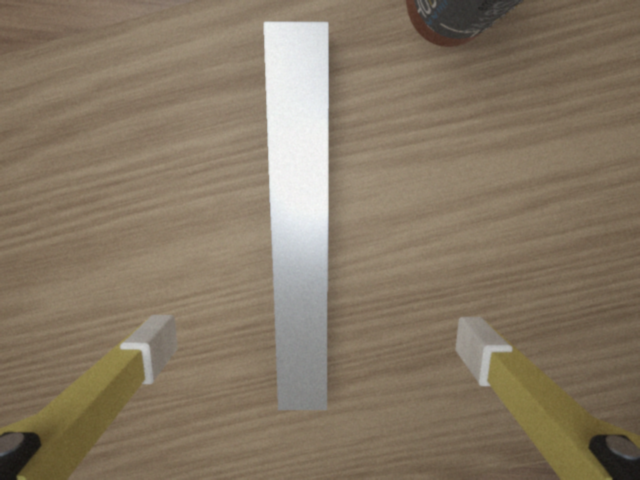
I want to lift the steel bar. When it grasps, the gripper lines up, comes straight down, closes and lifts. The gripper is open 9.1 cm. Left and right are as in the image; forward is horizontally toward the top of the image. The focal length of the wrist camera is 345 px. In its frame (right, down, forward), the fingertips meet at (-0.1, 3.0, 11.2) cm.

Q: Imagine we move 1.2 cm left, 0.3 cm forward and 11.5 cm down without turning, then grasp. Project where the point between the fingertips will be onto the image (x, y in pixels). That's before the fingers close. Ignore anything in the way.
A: (298, 240)

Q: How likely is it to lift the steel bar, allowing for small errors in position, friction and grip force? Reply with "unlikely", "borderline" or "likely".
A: borderline
